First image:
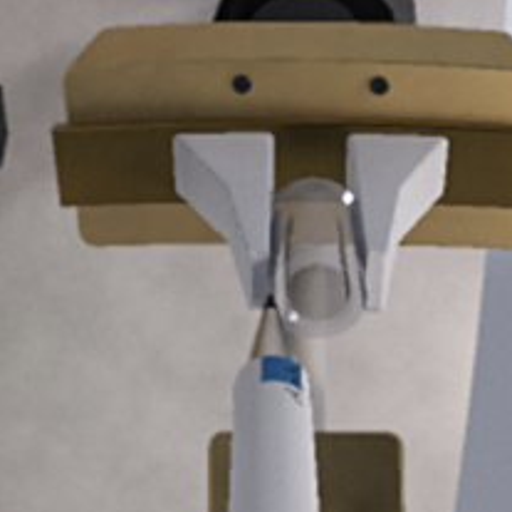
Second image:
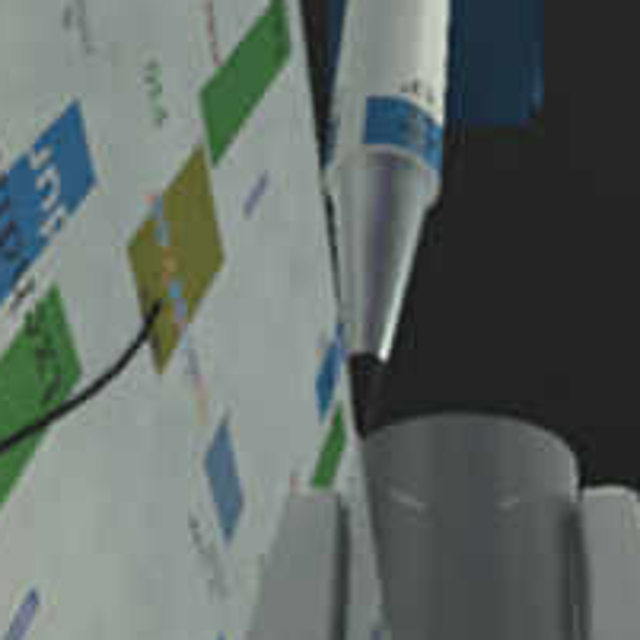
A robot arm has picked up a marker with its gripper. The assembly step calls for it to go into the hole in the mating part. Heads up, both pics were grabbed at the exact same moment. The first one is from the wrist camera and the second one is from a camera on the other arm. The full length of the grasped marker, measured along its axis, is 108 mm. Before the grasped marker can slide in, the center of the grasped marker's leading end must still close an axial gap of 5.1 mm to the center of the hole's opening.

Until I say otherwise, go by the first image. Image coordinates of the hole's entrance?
(318, 296)
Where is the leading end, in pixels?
(270, 296)
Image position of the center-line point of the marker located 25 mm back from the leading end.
(271, 376)
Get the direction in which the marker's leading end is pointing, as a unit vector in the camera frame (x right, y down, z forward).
[-0.02, -0.66, 0.75]
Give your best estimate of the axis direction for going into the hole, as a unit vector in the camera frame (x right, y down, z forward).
[0.00, -0.65, 0.76]
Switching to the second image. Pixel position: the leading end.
(360, 430)
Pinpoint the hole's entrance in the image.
(461, 470)
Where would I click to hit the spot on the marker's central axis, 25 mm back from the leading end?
(379, 205)
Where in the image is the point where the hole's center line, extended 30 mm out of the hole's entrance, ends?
(461, 188)
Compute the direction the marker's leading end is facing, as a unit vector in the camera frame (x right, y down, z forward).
[-0.02, 0.75, -0.66]
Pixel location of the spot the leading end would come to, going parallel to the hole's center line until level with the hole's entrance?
(357, 484)
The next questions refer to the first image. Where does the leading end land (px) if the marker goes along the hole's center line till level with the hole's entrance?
(271, 283)
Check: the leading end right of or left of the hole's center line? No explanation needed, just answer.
left
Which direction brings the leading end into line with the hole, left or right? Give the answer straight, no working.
right
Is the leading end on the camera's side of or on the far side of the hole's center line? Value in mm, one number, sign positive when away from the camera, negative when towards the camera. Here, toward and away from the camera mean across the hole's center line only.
-3.0
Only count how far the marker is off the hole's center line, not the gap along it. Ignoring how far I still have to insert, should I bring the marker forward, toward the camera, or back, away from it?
I should bring it back.
